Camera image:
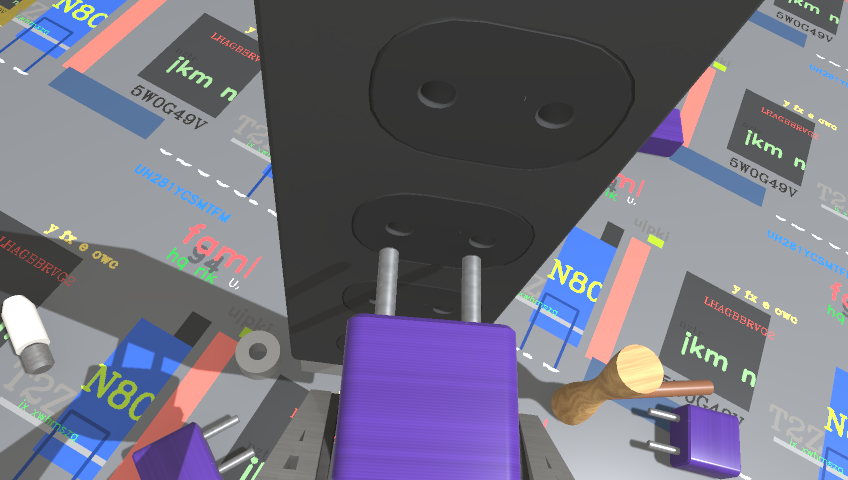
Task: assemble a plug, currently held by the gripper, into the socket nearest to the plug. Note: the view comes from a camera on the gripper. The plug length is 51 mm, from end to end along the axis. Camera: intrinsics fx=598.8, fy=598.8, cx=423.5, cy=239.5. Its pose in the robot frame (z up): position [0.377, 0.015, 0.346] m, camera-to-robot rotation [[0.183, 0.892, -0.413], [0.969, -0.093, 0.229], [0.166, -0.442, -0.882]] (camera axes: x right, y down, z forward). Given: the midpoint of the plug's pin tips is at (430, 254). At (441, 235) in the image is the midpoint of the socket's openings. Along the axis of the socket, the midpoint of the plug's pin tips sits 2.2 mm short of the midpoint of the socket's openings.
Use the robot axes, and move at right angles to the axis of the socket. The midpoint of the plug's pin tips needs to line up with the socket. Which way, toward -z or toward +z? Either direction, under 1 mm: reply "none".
+z

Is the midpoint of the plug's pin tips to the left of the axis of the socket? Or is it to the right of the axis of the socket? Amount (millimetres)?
2.2 mm left

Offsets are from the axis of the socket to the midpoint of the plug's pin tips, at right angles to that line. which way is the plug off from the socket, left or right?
left

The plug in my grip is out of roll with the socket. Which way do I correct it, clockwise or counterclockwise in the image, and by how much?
Clockwise, by 2°.

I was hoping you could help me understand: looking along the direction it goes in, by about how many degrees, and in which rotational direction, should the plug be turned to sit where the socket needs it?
2° clockwise

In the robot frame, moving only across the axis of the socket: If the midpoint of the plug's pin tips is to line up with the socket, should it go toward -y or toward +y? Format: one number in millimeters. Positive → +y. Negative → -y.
1.3

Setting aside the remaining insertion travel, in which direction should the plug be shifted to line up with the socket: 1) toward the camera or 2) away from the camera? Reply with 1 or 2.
1

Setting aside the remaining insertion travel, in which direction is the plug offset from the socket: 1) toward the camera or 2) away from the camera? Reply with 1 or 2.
2

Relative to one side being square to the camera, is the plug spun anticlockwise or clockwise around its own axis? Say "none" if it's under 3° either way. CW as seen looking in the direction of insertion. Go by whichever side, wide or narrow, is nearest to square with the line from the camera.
Clockwise

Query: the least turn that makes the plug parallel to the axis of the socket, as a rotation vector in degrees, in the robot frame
[0, 0, -3]

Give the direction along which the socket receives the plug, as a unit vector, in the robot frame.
[-0.96, 0.27, 0.00]

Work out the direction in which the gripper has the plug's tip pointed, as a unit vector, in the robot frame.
[-0.97, 0.22, 0.00]

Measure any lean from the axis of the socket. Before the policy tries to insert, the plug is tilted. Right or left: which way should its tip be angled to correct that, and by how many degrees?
Right, 3 degrees

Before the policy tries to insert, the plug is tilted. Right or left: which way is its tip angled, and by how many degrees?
Left, 3 degrees
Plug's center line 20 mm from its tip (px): (427, 338)
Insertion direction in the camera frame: [0.08, -0.88, 0.46]
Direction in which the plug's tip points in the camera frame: [0.04, -0.89, 0.45]
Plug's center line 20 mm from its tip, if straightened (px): (423, 337)
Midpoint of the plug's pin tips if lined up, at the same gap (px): (441, 244)
